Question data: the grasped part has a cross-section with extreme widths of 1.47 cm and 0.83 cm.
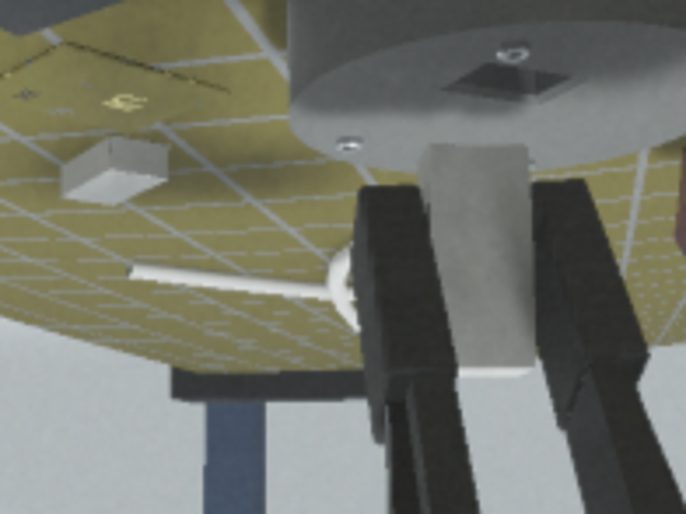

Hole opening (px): (514, 85)
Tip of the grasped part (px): (472, 153)
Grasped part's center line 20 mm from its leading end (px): (475, 288)
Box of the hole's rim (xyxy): [449, 65, 579, 102]
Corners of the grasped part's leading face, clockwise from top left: (428, 143), (528, 145), (513, 162), (418, 160)
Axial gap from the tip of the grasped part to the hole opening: 11.0 mm
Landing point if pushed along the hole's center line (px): (467, 82)
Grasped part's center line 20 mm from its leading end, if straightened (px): (479, 288)

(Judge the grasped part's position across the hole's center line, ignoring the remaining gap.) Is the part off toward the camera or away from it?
toward

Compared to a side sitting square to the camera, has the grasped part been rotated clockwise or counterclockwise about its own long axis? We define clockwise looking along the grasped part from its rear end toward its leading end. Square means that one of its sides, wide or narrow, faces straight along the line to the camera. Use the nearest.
Clockwise

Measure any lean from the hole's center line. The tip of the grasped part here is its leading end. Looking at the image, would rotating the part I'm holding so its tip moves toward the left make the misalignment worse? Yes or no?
No

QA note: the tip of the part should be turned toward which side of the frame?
Left

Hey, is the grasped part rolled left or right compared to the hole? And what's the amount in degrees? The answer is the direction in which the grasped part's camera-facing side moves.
22 deg left

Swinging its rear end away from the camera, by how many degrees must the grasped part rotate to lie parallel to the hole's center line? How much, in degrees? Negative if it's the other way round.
1

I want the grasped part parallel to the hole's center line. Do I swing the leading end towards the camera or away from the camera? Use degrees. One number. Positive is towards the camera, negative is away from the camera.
1
